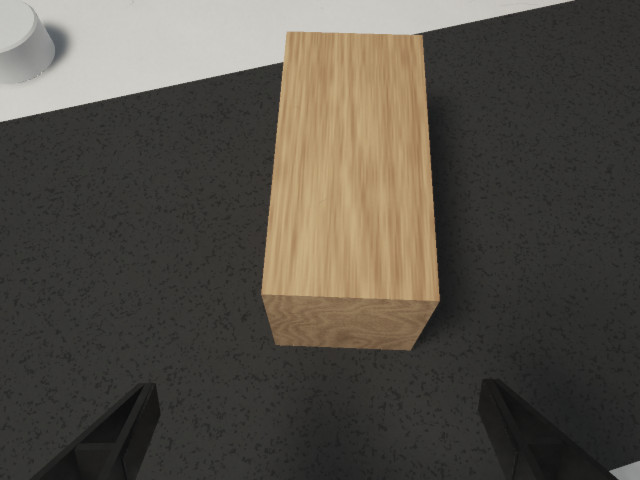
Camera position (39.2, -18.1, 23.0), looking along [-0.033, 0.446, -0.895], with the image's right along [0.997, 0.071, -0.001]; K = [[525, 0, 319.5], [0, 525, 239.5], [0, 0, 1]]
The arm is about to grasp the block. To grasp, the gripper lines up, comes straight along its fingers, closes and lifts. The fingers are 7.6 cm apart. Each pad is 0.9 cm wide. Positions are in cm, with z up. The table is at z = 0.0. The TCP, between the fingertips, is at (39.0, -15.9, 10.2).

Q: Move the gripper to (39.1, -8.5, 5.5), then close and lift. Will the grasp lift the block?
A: Yes

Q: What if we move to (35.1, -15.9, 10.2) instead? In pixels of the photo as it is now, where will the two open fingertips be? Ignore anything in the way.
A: (0, 386) and (318, 383)
